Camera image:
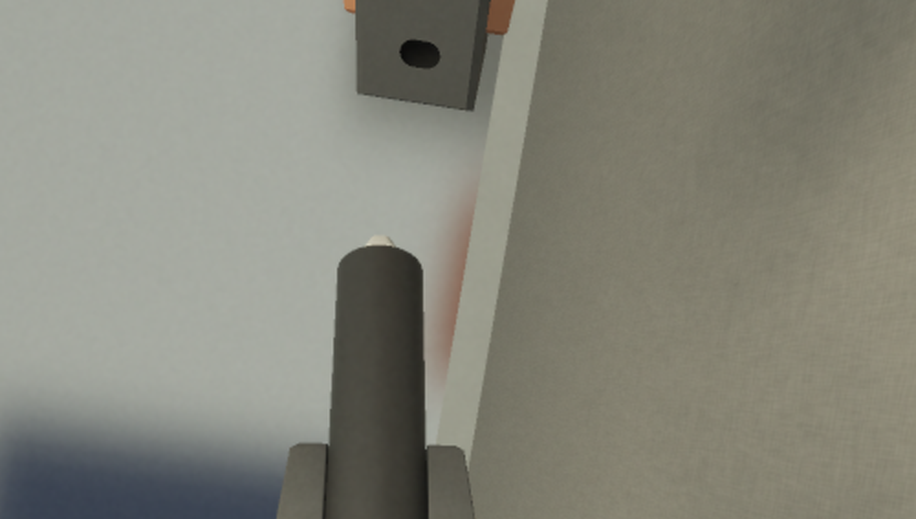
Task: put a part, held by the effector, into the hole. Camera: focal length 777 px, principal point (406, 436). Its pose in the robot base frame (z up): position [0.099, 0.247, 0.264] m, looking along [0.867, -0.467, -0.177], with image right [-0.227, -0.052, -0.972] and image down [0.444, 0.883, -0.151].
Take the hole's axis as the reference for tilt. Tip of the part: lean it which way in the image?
Right
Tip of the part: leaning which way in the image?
Left
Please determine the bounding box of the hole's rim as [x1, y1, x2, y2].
[399, 39, 440, 68]
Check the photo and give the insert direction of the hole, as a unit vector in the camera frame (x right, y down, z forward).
[0.17, -0.86, 0.49]
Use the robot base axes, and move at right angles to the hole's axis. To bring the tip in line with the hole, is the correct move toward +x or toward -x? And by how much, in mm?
-x, 8 mm
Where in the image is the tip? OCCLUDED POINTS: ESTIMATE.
(380, 240)
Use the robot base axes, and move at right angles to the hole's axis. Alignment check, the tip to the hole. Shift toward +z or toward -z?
+z
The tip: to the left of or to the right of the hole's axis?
right
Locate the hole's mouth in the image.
(419, 54)
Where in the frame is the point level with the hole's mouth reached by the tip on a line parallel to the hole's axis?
(420, 88)
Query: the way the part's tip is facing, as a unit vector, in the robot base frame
[0.03, -1.00, 0.05]
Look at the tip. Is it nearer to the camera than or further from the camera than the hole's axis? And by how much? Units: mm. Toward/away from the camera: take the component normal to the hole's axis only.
further, 8 mm
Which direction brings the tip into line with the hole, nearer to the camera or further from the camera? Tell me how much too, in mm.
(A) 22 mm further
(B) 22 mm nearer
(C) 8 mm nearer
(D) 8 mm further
C
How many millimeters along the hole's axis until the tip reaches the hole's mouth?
47 mm
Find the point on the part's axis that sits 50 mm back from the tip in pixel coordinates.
(377, 467)
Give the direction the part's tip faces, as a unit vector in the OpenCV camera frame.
[0.00, -0.87, 0.49]
